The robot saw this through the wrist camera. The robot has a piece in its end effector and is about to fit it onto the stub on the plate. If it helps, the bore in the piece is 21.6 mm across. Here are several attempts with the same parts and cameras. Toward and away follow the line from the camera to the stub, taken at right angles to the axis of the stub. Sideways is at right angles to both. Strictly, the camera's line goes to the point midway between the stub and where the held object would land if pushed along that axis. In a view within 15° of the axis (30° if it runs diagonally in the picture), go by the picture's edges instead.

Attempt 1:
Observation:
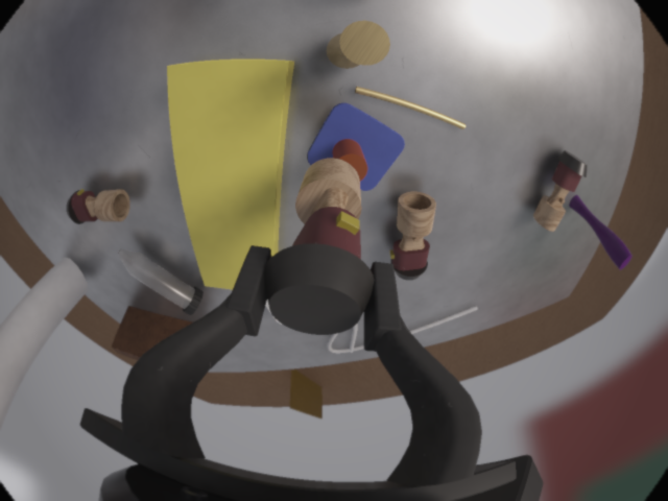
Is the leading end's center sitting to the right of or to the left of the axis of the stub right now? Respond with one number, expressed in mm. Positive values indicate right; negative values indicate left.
-12

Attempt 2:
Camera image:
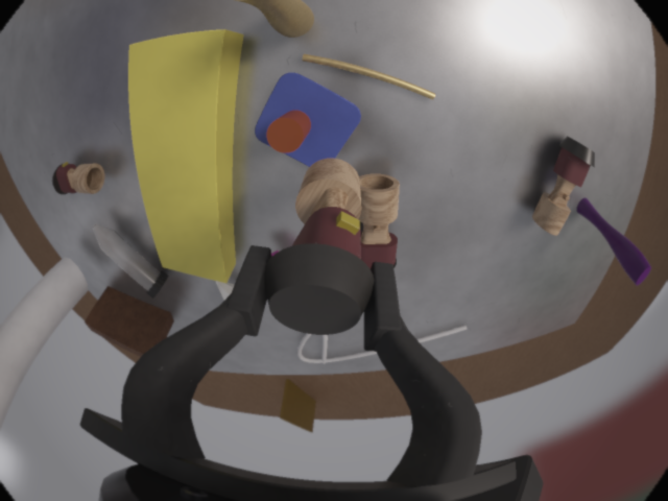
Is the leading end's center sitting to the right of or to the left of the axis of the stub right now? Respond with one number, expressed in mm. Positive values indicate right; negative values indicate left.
33

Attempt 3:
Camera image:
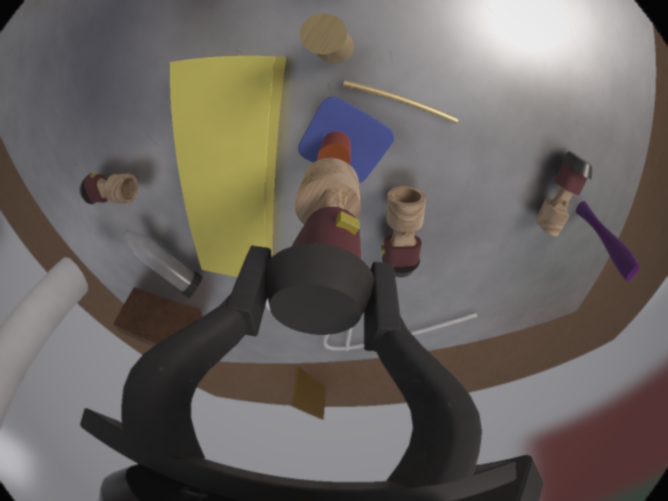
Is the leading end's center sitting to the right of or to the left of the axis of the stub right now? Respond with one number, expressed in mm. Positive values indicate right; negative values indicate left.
0

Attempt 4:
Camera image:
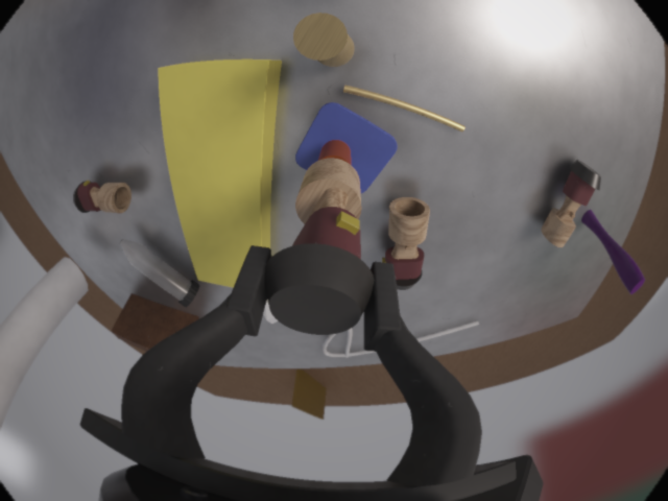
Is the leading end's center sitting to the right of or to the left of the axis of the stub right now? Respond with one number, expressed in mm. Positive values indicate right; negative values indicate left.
0
